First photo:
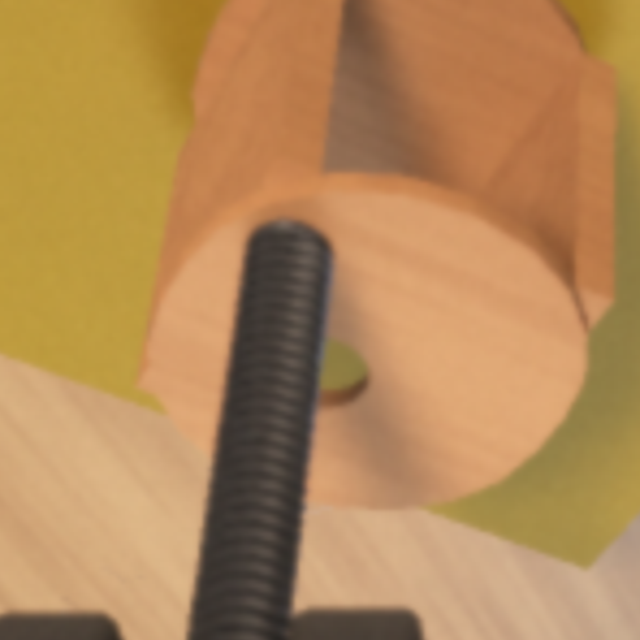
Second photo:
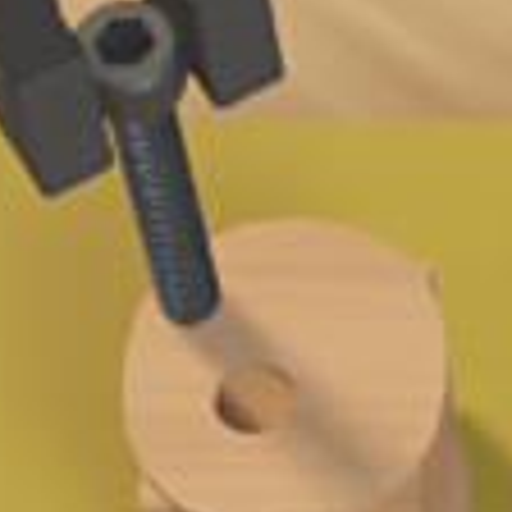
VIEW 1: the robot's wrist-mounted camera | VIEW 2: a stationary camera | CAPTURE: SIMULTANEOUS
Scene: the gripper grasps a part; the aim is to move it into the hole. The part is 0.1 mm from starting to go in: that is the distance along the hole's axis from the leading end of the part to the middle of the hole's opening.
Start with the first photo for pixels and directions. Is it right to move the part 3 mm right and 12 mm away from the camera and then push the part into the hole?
Yes. It's already straight, so go ahead.
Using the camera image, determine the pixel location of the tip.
x=290, y=249
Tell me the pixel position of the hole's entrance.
x=316, y=372
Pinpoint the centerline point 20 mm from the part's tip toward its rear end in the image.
x=259, y=480
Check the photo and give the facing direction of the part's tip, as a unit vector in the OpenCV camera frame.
[-0.02, -0.81, 0.59]
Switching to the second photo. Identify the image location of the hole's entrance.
x=253, y=398
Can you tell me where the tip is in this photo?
x=189, y=300
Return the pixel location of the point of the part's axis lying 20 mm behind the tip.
x=161, y=187
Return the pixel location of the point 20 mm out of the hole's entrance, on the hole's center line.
x=227, y=288
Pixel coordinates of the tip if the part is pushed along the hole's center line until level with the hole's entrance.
x=190, y=300
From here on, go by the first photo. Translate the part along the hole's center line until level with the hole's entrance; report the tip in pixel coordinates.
x=290, y=247
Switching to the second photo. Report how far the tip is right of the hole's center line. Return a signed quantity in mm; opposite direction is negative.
-3
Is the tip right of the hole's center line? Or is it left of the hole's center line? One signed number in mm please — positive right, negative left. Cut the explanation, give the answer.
-3
